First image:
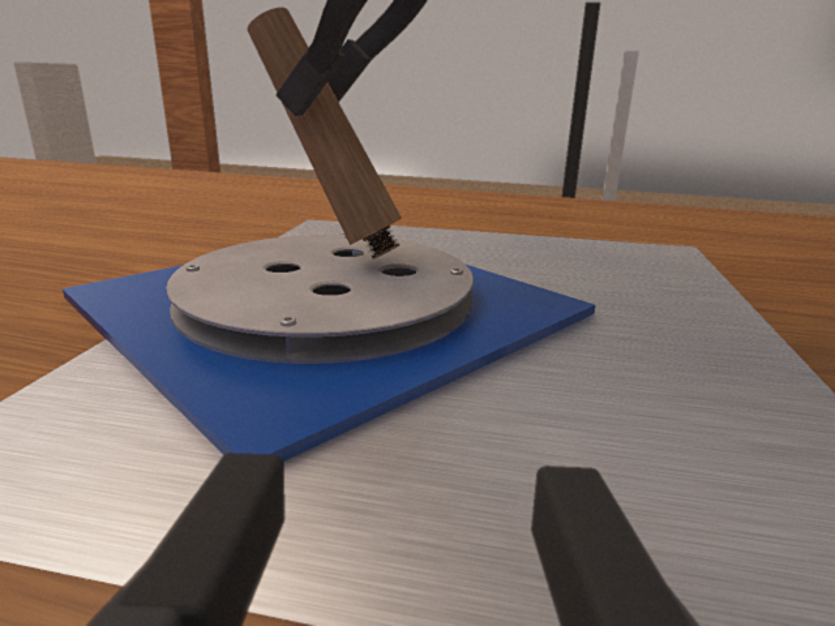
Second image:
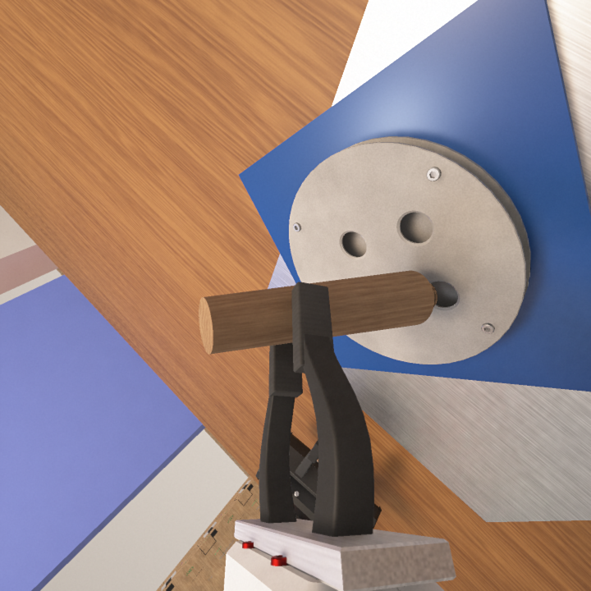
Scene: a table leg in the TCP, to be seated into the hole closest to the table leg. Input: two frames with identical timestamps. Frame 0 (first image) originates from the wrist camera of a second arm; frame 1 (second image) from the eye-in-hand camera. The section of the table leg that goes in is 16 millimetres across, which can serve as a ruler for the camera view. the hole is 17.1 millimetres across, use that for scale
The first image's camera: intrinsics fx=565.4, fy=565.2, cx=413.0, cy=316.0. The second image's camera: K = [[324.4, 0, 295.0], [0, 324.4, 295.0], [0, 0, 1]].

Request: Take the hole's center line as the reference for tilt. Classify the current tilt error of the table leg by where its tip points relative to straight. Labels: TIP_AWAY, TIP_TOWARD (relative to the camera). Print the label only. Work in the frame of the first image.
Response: TIP_TOWARD
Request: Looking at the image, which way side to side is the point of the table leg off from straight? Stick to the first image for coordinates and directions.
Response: Right
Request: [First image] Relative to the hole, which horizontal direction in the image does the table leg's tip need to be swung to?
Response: Left
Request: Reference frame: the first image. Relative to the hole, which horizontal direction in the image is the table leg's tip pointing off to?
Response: Right
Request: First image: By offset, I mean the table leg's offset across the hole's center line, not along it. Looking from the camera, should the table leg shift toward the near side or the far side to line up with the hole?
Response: Near side
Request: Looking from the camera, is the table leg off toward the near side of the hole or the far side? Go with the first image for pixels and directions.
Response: Far side
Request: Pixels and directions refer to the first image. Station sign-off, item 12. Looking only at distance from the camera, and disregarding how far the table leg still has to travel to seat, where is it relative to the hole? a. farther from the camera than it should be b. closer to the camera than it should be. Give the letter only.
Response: a
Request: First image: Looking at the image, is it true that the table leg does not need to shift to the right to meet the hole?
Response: No
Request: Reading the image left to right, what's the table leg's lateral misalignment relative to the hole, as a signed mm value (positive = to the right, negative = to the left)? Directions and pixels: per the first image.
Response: -6 mm
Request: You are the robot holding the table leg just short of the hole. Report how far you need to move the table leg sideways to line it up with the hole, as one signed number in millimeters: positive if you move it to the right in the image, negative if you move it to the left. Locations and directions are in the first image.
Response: +6 mm
